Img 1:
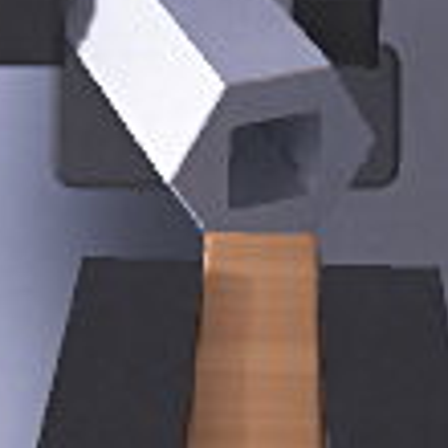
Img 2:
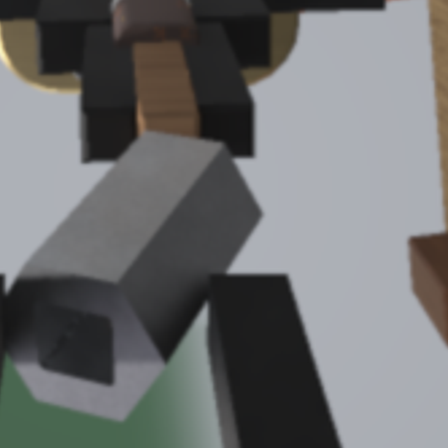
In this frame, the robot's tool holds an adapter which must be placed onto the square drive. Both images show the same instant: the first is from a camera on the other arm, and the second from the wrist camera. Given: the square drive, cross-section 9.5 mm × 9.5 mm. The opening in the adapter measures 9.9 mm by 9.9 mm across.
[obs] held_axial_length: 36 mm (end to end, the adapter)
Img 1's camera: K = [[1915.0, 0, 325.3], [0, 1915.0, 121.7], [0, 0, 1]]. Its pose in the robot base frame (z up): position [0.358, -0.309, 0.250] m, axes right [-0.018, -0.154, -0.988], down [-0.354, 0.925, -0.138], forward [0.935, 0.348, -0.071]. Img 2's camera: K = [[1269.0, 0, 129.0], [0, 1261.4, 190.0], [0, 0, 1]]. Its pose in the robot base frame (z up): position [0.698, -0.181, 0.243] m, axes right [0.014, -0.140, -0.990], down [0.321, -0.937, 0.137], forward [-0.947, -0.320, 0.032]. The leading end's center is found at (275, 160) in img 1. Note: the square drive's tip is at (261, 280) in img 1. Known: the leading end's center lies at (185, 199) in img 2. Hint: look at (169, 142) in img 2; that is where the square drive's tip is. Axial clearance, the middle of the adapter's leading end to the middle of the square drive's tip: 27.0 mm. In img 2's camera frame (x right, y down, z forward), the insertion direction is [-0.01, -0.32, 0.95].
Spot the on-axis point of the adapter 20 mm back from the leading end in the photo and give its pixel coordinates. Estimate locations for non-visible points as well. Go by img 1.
(200, 65)
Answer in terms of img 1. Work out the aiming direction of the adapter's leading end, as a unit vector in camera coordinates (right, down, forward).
[0.42, 0.49, -0.76]
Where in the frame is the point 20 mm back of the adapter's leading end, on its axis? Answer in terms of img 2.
(128, 273)
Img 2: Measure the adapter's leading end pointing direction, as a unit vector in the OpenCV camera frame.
[0.39, -0.46, 0.79]
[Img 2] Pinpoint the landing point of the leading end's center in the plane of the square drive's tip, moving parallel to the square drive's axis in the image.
(176, 143)
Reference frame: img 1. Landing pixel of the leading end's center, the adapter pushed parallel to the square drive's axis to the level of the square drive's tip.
(272, 278)
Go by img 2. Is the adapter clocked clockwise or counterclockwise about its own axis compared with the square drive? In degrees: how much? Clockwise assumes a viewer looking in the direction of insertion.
1.9° clockwise
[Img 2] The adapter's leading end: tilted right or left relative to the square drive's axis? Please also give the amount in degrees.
25.5° right
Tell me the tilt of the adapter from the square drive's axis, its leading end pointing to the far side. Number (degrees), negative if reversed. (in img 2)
-7.2
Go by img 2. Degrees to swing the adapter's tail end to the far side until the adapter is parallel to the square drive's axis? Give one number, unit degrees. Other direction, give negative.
-7.2
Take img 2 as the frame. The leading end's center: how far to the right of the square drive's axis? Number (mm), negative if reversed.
1.0
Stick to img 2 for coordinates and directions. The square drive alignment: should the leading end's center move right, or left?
left
